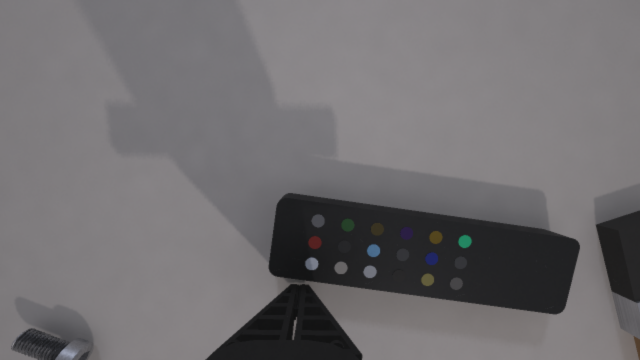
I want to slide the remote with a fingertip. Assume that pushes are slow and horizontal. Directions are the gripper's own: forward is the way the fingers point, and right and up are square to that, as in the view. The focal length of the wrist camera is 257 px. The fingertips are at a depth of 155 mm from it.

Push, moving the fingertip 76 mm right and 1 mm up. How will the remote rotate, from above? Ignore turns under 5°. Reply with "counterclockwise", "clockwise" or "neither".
neither
